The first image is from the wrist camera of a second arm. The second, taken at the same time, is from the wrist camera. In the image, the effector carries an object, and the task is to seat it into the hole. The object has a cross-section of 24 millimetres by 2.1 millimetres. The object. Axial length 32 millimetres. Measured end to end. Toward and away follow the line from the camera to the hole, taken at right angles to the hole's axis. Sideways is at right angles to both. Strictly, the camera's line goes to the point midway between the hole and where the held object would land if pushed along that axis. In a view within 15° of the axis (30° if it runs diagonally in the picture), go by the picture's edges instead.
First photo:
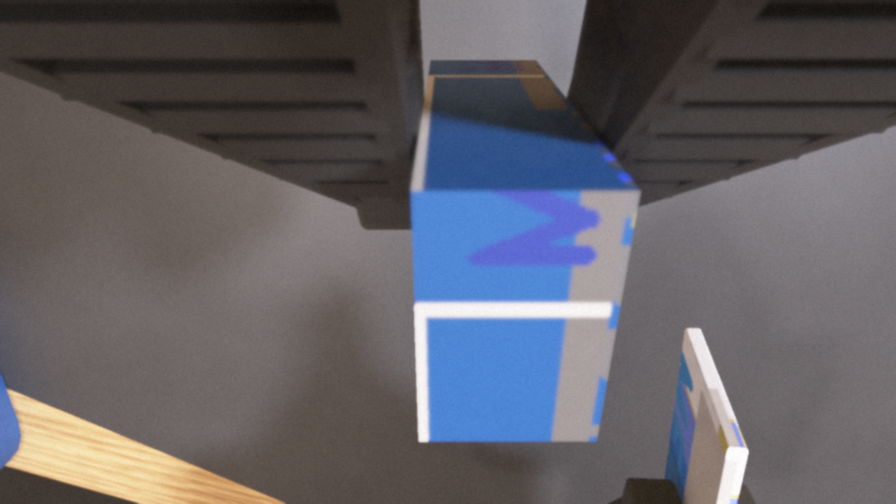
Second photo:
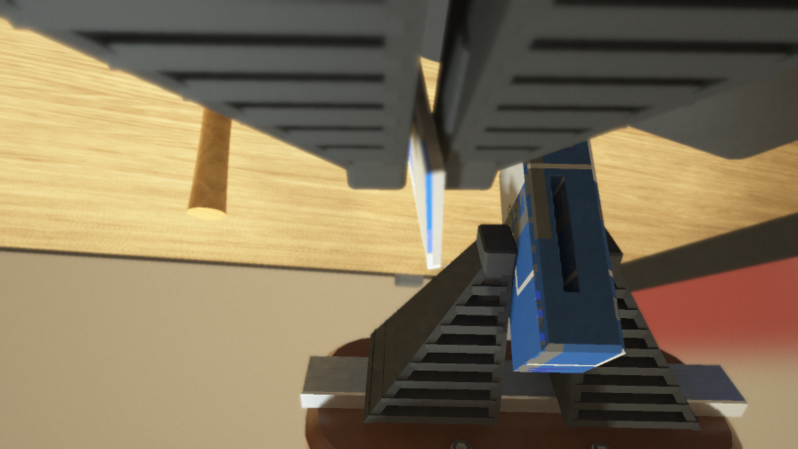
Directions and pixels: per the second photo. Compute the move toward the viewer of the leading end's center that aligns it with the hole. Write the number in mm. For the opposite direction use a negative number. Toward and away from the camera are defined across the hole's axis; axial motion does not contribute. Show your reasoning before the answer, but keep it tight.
The second photo: leading end at [421, 203], hole at [564, 230]
The first photo: leading end at [712, 379], hole at [497, 302]
Let g be the gap along the axis, d the offset away from the second photo's camera, and s the offset to the right in the second photo
s ≈ -25.5 mm
In the second photo it looks -9.9 mm out along the axis: 0.51 g + 0.84 d + 0.21 s = -9.9
In the first photo it looks 8.4 mm out along the axis: 0.84 g - 0.47 d + 0.28 s = 8.4
Solving: g = 11.5 mm, d = -12.4 mm
Answer: -12.4
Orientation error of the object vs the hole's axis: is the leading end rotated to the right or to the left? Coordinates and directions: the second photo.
Right
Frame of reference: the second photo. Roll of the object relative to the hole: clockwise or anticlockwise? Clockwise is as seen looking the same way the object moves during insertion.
Anticlockwise
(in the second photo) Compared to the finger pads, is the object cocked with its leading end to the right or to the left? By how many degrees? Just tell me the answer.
Right, 6°
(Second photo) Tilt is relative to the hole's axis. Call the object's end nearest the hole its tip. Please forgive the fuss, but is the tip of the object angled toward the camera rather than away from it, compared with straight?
No
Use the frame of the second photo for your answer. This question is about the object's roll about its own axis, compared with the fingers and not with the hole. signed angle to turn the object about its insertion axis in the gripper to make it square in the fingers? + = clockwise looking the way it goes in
+8°
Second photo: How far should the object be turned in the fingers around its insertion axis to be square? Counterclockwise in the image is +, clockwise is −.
-8°
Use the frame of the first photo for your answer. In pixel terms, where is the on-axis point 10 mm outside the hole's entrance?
[494, 366]
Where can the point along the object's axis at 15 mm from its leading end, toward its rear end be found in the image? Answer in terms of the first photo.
[697, 463]
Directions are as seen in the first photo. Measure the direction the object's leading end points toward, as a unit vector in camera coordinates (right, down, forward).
[-0.07, -0.89, -0.45]
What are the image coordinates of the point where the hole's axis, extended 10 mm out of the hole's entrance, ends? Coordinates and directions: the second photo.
[582, 207]
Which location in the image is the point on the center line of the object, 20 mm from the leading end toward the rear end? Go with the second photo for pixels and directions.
[419, 140]
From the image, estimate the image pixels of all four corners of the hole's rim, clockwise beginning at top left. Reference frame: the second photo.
[550, 175], [564, 175], [580, 291], [564, 291]
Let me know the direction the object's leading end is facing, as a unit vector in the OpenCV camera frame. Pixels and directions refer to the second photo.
[0.06, 0.39, 0.92]
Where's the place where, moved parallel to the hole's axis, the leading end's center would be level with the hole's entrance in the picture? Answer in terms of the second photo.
[418, 230]
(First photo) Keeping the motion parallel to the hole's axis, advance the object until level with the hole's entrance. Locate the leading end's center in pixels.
[733, 306]
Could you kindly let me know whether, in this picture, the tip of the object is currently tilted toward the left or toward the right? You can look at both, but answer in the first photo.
The tip is tilted toward the left.
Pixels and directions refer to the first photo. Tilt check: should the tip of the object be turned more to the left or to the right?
right
